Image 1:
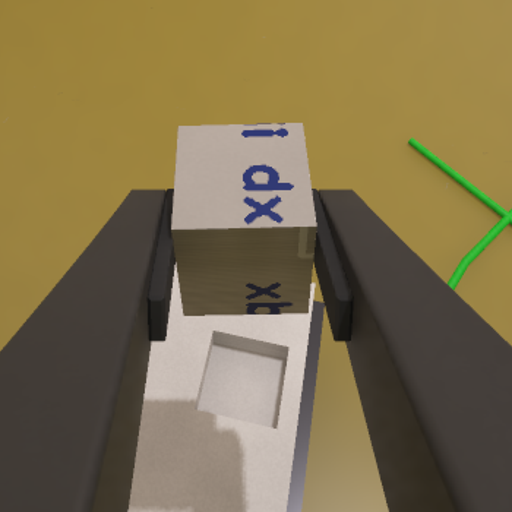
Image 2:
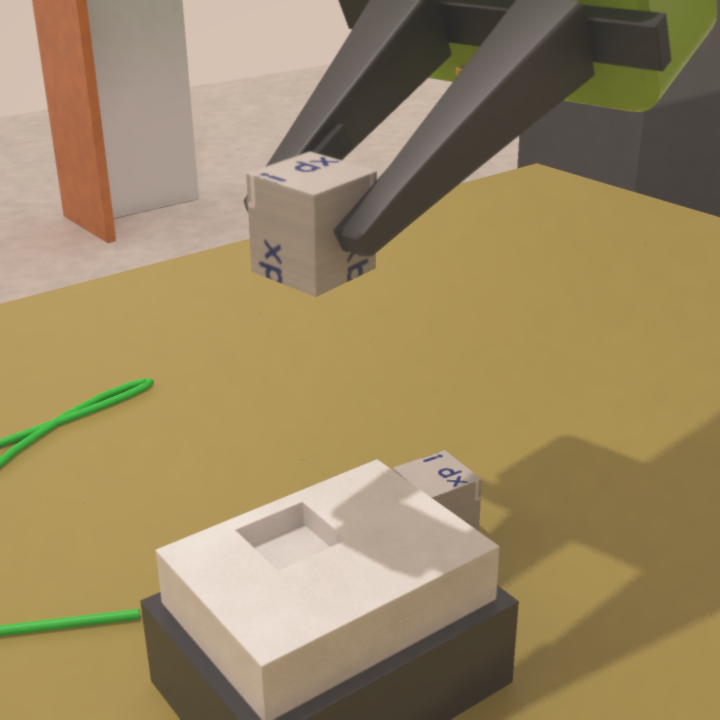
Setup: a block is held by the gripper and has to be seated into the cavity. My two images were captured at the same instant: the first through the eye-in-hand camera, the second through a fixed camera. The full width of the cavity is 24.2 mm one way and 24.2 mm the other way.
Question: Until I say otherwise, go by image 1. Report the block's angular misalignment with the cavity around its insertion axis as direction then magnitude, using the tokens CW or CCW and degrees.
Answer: CCW 12.7
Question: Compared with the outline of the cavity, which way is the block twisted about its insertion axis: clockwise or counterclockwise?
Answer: It's twisted counterclockwise.
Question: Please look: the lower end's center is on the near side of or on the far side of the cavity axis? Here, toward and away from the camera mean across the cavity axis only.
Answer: Near side
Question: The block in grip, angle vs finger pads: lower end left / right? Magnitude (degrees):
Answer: Right, 2.2°
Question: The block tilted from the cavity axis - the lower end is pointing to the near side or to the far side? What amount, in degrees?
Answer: Near side, 1.2°
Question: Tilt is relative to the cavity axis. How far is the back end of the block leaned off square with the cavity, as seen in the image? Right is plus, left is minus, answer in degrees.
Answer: -2.3°
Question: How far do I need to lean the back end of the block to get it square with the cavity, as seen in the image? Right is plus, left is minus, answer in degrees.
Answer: 2.3°
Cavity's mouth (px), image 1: (243, 376)
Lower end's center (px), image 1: (243, 260)
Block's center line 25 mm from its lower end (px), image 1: (242, 180)
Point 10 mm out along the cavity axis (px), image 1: (244, 362)
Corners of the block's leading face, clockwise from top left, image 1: (188, 214), (296, 212), (308, 313), (183, 316)
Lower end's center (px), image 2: (313, 270)
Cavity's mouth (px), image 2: (290, 534)
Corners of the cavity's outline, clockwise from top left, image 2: (234, 529), (302, 501), (347, 539), (278, 570)
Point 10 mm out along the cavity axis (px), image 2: (289, 506)
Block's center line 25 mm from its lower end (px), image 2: (312, 180)
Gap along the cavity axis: 81.4 mm
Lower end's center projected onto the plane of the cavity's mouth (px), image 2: (321, 520)
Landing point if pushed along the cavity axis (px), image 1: (236, 416)
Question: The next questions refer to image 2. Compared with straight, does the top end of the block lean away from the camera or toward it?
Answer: toward
